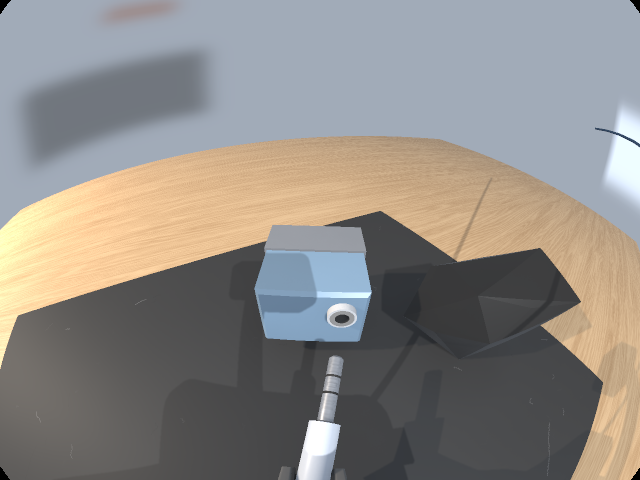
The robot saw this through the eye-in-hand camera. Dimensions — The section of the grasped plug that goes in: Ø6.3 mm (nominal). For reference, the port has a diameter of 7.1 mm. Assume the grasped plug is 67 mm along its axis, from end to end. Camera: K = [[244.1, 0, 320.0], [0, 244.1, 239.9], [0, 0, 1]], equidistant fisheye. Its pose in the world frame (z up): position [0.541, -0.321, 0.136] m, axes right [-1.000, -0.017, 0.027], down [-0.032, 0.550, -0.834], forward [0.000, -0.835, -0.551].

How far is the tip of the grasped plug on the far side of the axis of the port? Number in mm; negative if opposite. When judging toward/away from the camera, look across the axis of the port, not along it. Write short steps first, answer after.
Tip at (336, 357), port at (342, 319)
Gap along the axis ≈ 19.8 mm
Pushed straight in, it lands at (335, 322)
Its miss has a component of 3.2 px further from the camera
Scale that way ≈ 1.24 px/mm
Offset = 3.2 / 1.24 = 2.6 mm
Answer: 2.6
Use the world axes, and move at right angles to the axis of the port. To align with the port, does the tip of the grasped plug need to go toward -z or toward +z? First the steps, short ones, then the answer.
Move to the right ≈ 3.2 mm, along [-0.99, 0.00, 0.11]
Move further from the camera ≈ -2.6 mm, along [-0.11, 0.00, -0.99]
z: 3.2 × 0.11 + -2.6 × -0.99 = 2.9 mm
Answer: +z
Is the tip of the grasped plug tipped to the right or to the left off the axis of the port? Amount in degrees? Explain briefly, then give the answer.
Tip at (336, 357)
50 mm back along its center line: (315, 469)
If it were straight, that would be at (338, 471)
The difference has a component of 24.7 px to the left
At about 2.83 px/mm, that's 24.7 / 2.83 = 8.7 mm
Its tail end leans asin(8.7 / 50) = 10° that way, so its tip points to the right
Answer: 10 degrees right
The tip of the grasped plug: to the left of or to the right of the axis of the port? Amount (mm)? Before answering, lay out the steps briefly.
Tip at (336, 357), port at (342, 319)
Gap along the axis ≈ 19.8 mm
Pushed straight in, it lands at (335, 322)
Its miss has a component of 6.7 px to the left
Scale that way ≈ 2.06 px/mm
Offset = 6.7 / 2.06 = 3.3 mm
Answer: 3.3 mm left
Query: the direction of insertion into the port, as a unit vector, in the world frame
[0.00, -1.00, 0.00]
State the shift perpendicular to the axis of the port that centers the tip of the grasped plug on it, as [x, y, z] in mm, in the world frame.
[-2.9, 0.0, 2.9]
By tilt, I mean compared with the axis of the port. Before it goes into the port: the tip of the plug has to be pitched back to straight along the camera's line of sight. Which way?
Away from the lens
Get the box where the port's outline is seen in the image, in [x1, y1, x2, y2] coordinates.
[334, 314, 349, 323]
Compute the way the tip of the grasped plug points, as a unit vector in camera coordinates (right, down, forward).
[0.18, -0.66, 0.73]
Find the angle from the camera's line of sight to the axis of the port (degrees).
52
